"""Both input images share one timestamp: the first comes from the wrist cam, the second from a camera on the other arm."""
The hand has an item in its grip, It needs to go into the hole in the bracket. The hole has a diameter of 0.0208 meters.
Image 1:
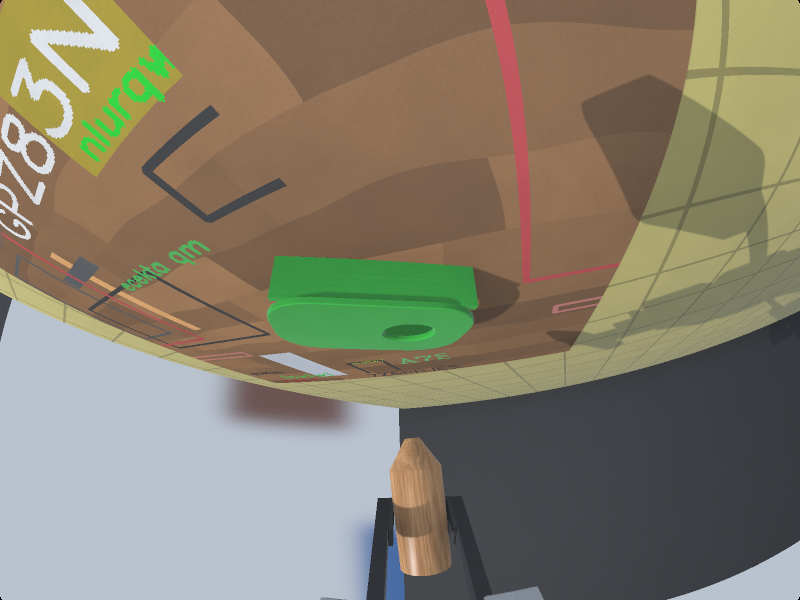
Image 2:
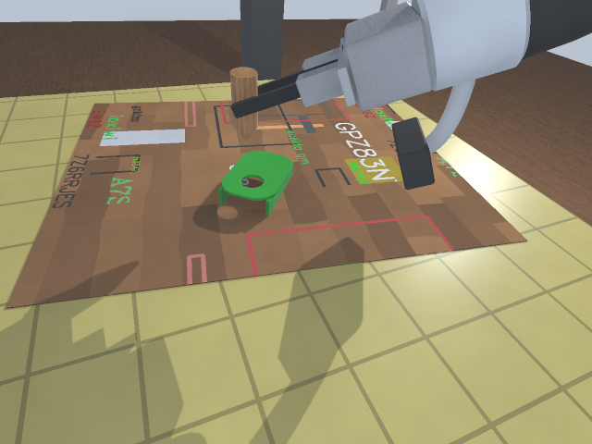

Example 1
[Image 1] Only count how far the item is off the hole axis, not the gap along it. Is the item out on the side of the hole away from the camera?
Yes

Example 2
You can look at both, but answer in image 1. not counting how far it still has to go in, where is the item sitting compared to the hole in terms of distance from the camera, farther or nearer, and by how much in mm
farther, 4.8 mm

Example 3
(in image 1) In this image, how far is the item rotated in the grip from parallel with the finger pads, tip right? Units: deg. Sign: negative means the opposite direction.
-6

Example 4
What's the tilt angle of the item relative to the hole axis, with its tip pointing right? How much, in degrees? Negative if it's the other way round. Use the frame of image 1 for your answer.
-4

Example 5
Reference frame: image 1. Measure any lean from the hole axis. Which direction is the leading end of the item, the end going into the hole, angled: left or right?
left

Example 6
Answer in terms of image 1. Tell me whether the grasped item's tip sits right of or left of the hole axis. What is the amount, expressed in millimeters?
0.3 mm left

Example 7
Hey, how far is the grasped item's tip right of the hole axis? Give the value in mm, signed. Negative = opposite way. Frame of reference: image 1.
-0.3
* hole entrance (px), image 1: [408, 333]
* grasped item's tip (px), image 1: [411, 438]
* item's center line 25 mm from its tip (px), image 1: [418, 497]
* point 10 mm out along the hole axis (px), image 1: [409, 356]
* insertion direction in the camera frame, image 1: [-0.03, -0.91, 0.42]
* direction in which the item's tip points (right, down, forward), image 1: [-0.10, -0.90, 0.42]
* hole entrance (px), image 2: [251, 180]
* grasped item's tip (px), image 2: [246, 138]
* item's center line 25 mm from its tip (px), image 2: [245, 111]
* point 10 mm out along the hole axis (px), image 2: [251, 171]
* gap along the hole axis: 42.9 mm
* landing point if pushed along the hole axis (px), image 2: [246, 180]
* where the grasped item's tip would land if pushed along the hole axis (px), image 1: [408, 337]

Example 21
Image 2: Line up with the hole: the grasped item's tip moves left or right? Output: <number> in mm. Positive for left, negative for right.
-4.7
